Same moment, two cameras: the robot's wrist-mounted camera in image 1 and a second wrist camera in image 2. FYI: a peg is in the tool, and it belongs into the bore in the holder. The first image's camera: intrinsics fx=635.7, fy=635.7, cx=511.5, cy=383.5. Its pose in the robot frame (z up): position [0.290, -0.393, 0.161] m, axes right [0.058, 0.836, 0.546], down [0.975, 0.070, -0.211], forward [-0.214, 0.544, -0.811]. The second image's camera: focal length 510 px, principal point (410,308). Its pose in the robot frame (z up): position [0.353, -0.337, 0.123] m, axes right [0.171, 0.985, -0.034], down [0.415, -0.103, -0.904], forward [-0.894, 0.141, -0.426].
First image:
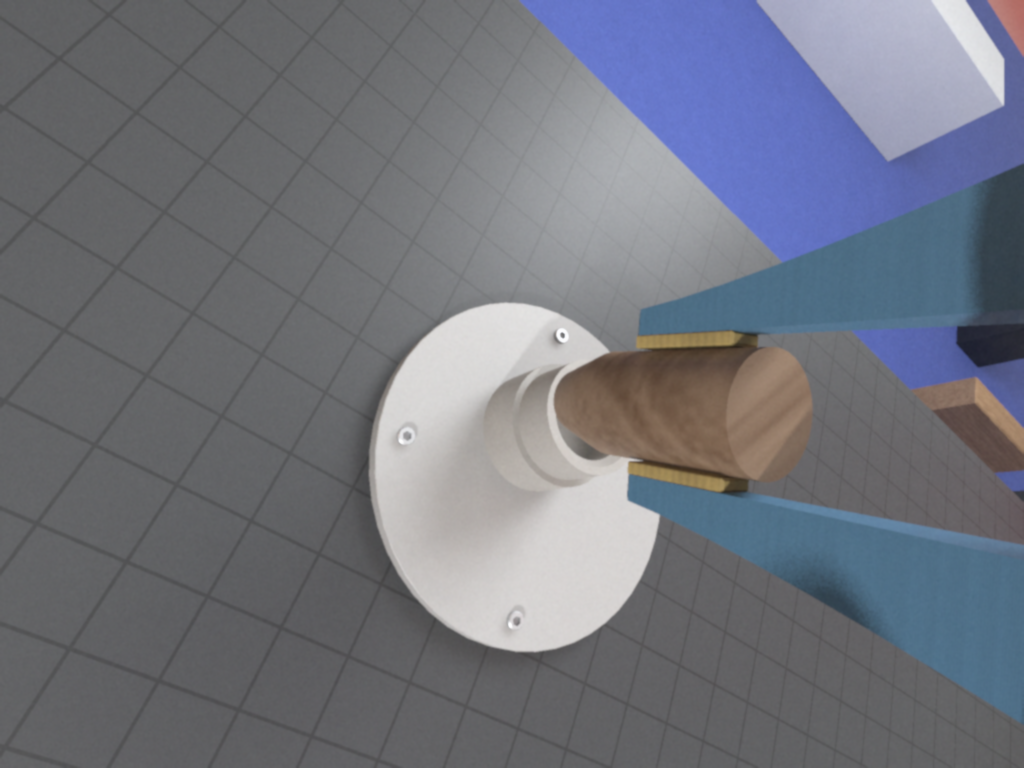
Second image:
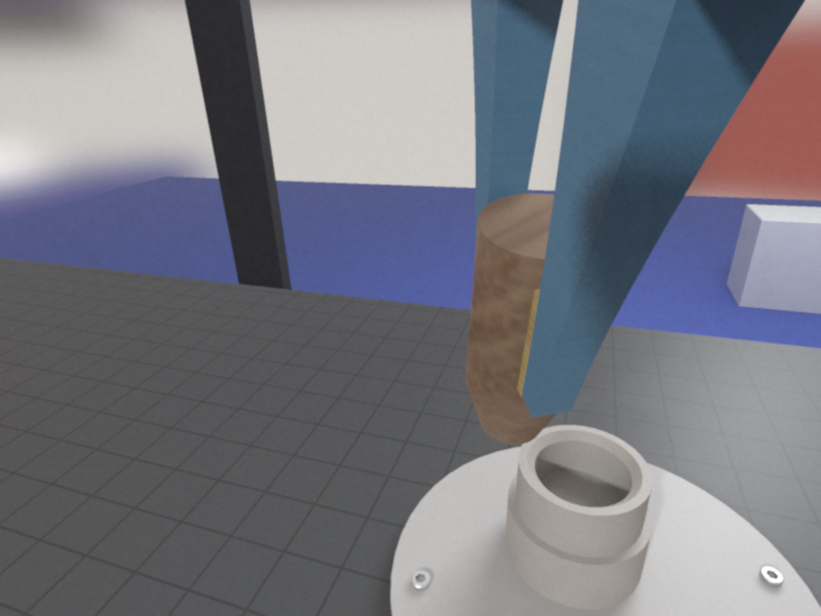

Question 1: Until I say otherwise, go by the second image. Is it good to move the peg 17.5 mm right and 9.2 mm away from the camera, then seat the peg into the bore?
No. Tilt the peg's rear end 5 deg left and 13 deg away from the camera, pivoting on its leading end. Then make that move, and guide it straight in.
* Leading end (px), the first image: (578,400)
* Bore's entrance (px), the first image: (594,416)
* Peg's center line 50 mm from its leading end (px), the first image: (770,414)
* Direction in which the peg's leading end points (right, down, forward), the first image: [-0.53, -0.02, 0.85]
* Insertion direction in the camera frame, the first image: [-0.55, 0.21, 0.81]
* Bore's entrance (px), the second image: (583,465)
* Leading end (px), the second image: (510,418)
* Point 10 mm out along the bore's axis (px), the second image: (587,432)
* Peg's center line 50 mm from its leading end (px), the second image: (543,224)
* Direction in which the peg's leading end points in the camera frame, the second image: [0.01, 0.78, 0.63]
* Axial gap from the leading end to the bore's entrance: 17.5 mm
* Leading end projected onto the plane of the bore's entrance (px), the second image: (506,477)
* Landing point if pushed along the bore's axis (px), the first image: (534,413)
